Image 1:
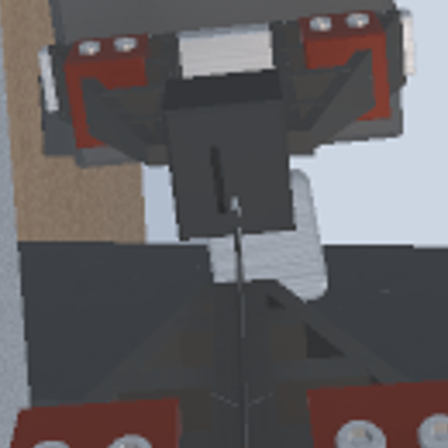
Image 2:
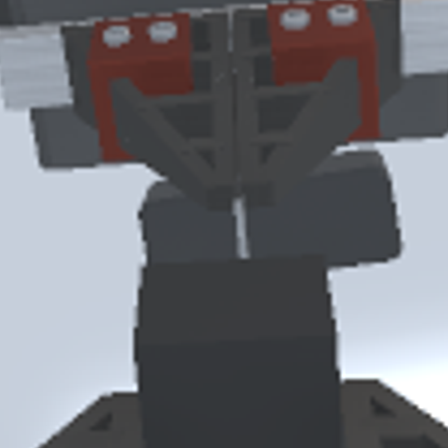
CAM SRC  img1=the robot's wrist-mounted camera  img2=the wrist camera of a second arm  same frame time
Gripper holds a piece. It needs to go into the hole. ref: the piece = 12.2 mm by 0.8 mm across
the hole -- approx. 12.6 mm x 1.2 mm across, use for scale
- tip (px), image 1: [238, 234]
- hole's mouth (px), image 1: [218, 181]
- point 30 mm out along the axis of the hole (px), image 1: [217, 280]
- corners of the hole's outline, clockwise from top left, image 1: [210, 148], [217, 147], [225, 213], [218, 214]
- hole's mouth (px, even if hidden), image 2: [220, 339]
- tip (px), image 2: [243, 254]
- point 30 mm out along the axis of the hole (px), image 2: [218, 211]
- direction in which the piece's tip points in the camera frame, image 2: [-0.03, 0.28, -0.96]
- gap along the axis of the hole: 18.3 mm
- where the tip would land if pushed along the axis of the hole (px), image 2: [247, 338]
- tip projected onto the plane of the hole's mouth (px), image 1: [236, 179]
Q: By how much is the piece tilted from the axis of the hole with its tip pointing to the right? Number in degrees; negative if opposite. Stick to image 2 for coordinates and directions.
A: 0
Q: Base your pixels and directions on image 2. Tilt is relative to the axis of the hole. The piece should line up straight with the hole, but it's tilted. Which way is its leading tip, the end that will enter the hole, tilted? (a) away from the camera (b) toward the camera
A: b
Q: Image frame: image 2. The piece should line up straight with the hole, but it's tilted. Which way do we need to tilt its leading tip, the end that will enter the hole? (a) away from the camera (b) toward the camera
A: a
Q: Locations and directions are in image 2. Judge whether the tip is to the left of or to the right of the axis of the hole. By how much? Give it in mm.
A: 3.2 mm right
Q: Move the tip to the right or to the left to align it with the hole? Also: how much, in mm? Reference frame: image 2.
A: 3.2 mm left
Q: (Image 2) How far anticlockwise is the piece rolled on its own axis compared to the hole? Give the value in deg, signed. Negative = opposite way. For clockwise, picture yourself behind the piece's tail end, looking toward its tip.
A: -1
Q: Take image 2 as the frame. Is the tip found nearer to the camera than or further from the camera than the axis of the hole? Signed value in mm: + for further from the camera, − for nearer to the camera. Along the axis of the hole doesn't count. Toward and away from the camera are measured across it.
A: -0.1
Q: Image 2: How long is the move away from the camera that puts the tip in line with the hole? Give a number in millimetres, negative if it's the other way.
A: 0.1
